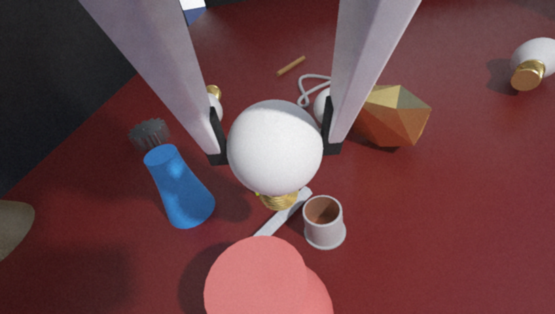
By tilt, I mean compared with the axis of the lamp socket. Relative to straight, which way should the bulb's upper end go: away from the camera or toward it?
Its upper end should go away from the camera.

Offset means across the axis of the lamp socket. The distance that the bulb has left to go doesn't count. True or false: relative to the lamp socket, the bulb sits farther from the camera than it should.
False

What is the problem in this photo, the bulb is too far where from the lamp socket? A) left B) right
A

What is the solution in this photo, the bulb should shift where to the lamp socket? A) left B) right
B

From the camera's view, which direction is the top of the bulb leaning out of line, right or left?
Right

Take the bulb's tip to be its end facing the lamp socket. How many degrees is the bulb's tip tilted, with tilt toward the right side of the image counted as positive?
-6°
